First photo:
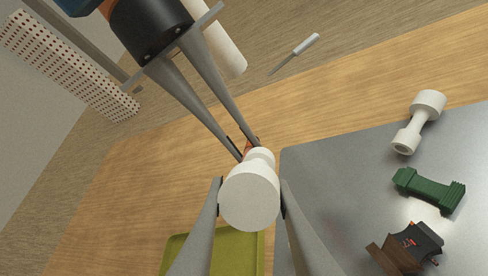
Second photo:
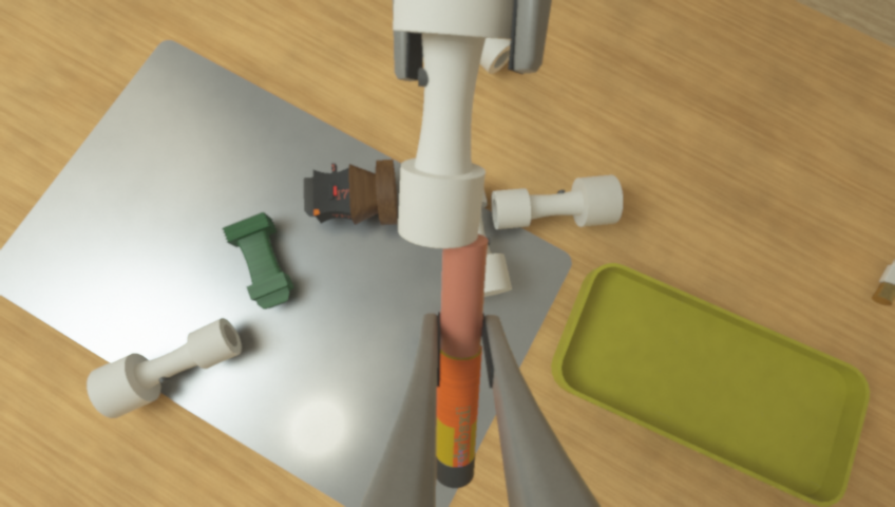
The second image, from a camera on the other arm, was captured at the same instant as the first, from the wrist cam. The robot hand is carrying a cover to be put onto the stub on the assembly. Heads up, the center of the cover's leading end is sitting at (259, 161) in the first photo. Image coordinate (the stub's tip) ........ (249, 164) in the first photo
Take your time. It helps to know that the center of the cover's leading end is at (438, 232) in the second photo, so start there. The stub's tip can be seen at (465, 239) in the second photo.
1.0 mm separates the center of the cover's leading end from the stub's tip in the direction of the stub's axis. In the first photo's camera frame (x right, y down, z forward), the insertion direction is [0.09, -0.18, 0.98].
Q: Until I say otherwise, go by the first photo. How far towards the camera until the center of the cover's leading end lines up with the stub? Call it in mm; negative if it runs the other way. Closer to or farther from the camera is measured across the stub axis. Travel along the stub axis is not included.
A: -4

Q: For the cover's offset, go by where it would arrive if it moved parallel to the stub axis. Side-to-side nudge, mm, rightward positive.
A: -9 mm

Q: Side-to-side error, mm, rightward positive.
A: 9 mm

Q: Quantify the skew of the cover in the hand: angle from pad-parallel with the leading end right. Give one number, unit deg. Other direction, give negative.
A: 8.9

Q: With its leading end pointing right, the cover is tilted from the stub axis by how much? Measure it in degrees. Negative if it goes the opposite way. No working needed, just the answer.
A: 3.9

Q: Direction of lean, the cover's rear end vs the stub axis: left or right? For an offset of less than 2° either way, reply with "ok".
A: Left
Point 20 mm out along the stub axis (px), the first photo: (247, 171)
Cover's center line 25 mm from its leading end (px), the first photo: (257, 170)
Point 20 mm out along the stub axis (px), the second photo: (468, 176)
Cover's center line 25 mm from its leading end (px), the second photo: (444, 155)
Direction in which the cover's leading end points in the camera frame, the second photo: [-0.07, 0.90, 0.43]
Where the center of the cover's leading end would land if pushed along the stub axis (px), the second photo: (437, 235)
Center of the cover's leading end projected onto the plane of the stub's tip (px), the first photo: (259, 161)
